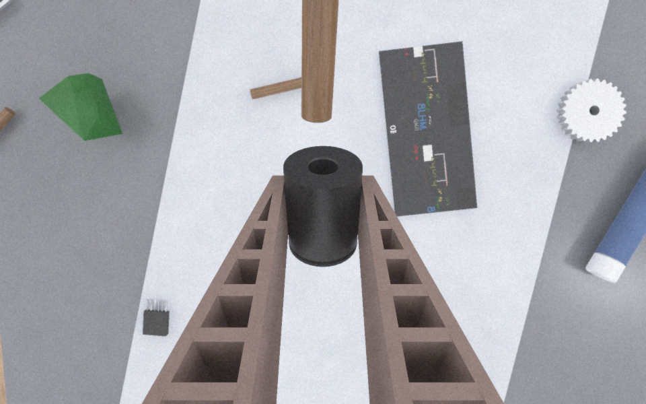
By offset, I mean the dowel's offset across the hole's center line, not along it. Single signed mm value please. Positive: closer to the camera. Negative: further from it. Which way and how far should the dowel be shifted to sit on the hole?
-4.4
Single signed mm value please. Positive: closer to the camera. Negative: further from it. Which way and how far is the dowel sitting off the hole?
4.4
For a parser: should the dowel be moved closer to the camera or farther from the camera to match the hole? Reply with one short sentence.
It should be moved farther from the camera.
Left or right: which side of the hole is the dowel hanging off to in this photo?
left
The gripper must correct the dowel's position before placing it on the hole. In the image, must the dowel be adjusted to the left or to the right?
To the right
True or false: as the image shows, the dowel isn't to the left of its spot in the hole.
False
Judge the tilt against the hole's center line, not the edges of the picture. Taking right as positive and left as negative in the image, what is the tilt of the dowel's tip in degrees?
-2°
